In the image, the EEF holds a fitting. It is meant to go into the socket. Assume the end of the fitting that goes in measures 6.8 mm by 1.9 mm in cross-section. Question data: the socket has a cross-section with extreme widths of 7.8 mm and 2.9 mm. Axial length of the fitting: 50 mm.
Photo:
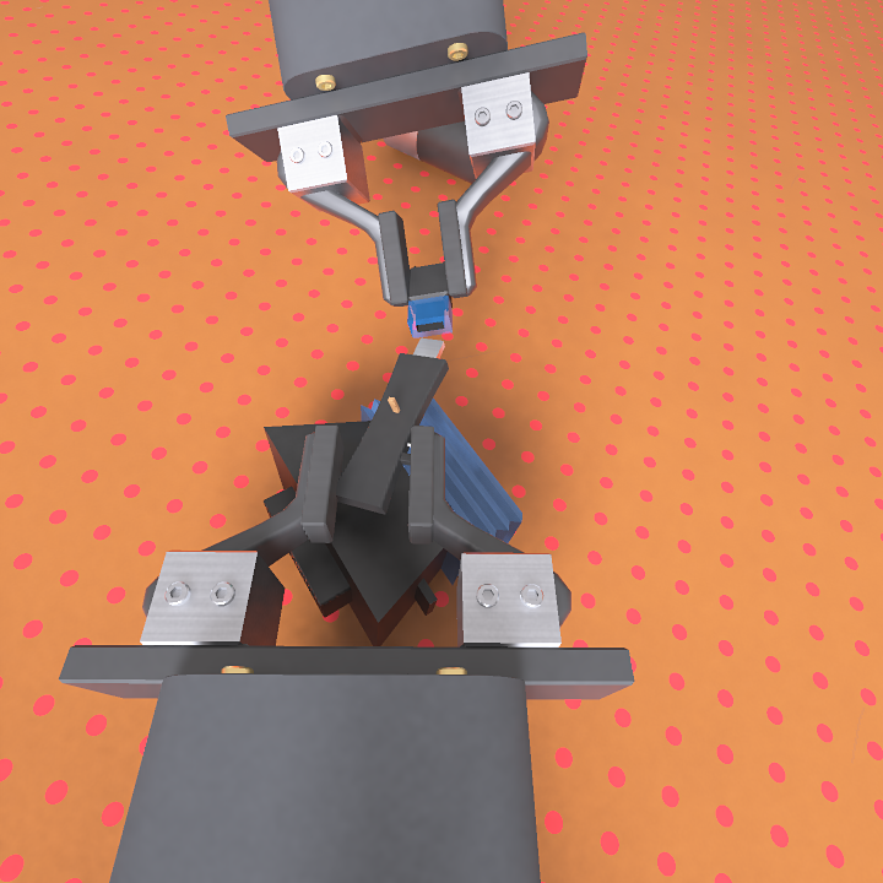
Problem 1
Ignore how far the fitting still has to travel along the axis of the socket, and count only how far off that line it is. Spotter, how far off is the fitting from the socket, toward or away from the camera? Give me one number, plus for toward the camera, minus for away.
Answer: +2.3 mm
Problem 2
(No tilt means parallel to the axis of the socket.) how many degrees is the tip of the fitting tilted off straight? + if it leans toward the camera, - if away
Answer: +5°
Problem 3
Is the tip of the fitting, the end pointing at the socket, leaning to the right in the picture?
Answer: Yes
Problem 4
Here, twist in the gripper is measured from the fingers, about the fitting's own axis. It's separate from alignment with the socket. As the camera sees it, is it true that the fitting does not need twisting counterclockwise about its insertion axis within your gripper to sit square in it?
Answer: Yes
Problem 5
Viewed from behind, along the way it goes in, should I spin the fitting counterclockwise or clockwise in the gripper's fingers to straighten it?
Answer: clockwise
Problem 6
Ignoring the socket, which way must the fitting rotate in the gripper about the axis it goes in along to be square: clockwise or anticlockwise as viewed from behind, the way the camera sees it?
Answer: clockwise
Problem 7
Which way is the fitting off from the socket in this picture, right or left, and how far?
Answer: Right, 0.9 mm
